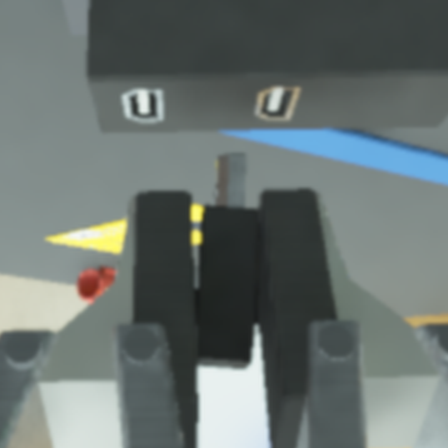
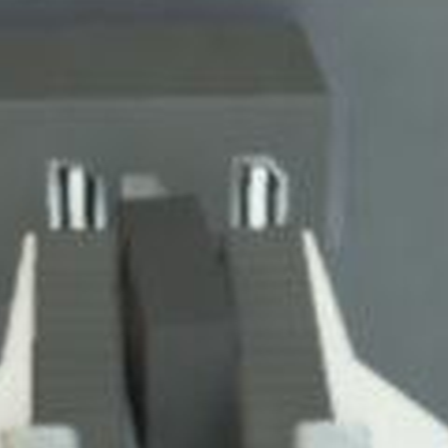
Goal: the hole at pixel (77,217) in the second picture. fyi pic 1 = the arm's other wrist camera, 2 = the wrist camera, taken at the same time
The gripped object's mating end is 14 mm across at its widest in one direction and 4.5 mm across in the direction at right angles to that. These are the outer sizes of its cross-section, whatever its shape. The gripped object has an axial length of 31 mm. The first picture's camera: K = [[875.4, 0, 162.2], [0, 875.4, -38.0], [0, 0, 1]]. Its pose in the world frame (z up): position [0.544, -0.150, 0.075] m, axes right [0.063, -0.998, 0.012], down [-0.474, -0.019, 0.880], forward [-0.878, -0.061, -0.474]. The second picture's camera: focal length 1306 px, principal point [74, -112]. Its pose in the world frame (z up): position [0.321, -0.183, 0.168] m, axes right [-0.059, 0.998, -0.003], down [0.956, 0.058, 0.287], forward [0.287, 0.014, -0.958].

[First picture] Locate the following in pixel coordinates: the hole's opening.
[276, 103]
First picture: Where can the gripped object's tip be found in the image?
[230, 163]
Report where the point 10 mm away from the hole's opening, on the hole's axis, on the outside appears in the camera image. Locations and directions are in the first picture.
[280, 162]
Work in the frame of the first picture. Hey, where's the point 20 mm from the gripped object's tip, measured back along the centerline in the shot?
[225, 290]
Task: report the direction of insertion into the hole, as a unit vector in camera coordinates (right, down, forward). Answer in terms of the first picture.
[-0.01, -0.88, 0.47]
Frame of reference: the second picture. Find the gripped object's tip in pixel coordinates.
[145, 228]
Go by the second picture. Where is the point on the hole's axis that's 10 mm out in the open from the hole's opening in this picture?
[77, 263]
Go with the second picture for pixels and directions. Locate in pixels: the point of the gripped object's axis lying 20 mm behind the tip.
[172, 334]
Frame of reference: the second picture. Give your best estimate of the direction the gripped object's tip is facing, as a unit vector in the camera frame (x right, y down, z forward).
[-0.08, -0.29, 0.95]
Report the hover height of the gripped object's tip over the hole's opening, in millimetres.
9.0 mm
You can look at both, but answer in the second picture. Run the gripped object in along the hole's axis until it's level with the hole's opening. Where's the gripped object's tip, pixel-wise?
[141, 188]
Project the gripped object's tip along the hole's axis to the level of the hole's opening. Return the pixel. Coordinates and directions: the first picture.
[227, 111]
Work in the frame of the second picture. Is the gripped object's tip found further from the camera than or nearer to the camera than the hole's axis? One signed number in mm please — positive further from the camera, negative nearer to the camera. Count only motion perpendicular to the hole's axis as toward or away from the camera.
-3.6
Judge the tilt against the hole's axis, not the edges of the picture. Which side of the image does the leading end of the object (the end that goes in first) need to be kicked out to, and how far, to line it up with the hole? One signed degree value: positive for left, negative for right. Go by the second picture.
-5°
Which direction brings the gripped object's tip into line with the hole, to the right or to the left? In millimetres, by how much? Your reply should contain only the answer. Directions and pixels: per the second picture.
left, 8.0 mm
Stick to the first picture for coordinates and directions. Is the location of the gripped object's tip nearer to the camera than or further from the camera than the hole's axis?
further
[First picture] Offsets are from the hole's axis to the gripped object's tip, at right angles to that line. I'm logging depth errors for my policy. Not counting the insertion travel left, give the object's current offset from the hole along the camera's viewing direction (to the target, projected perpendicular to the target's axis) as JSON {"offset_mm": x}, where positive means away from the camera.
{"offset_mm": 3.1}
